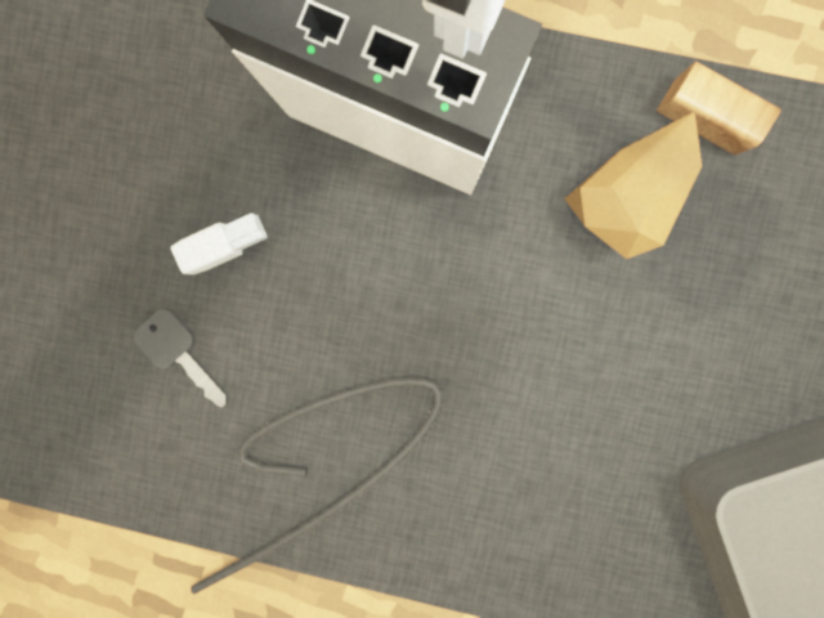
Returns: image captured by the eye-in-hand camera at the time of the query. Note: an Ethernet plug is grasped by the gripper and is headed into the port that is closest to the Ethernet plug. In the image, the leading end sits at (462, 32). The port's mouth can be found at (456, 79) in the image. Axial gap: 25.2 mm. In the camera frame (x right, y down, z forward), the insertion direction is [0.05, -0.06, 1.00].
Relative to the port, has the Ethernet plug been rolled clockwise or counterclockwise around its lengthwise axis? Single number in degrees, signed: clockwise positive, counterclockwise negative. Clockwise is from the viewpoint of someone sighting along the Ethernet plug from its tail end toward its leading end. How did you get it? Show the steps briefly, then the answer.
Across its leading end, its midline runs from (440, 23) to (485, 42)
Matched to the port, that would run from (440, 23) to (485, 42)
So it's rolled about 0°
Final answer: 0
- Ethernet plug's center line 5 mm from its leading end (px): (464, 20)
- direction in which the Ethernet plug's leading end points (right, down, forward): [0.05, -0.06, 1.00]
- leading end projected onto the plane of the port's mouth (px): (457, 79)
